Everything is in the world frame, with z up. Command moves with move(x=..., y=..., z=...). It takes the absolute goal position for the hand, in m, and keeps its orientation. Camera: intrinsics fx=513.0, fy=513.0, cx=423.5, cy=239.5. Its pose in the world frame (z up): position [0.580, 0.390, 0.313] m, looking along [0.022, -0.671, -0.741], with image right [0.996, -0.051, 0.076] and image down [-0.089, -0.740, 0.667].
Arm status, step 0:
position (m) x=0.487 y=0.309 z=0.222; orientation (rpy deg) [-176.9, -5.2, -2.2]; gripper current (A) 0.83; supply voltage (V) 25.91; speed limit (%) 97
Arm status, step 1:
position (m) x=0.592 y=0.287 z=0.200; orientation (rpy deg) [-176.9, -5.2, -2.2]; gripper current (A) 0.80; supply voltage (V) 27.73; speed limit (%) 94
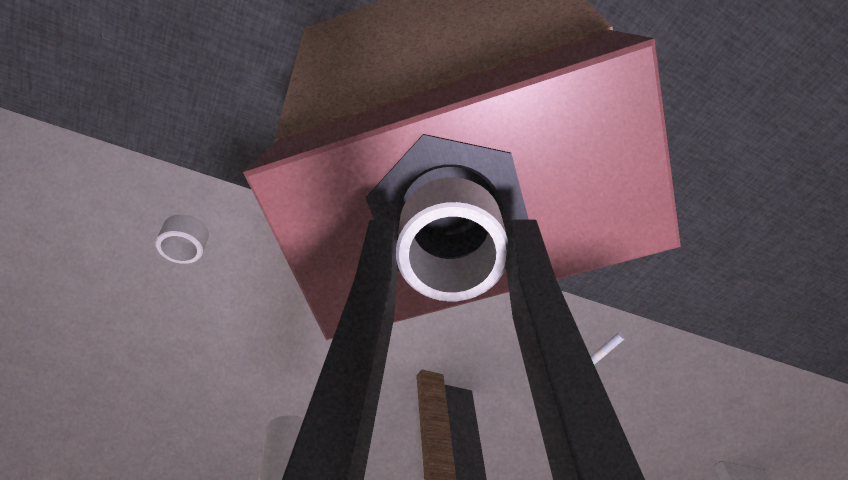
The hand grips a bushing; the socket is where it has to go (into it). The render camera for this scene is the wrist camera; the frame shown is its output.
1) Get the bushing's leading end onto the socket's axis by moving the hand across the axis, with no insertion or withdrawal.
move(x=0.592, y=0.287, z=0.200)

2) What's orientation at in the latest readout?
[-176.9, -5.2, -2.2]
